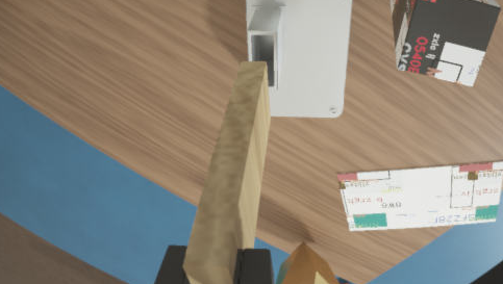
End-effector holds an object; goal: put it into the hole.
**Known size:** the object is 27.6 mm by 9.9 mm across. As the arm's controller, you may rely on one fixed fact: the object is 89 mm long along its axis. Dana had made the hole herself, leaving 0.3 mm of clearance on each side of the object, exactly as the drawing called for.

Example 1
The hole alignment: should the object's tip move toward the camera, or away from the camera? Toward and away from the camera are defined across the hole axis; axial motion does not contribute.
Away
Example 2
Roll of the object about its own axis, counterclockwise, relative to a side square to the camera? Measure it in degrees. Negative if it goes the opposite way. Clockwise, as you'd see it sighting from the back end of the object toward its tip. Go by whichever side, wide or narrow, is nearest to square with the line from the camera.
15
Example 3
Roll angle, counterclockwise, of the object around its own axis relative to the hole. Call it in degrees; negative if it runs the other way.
2
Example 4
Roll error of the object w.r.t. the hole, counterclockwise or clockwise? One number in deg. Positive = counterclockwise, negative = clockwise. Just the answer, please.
2
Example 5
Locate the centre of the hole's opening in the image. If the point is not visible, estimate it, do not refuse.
(263, 61)
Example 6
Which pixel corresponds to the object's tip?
(256, 92)
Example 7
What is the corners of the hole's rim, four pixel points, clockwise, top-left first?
(250, 34), (273, 34), (274, 87), (253, 86)
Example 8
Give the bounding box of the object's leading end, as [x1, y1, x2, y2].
[240, 61, 270, 120]
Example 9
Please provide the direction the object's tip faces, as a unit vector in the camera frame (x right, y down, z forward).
[-0.02, -0.63, 0.77]
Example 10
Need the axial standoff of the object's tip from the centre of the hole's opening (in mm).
34
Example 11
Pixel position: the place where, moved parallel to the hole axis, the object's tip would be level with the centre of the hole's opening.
(265, 54)
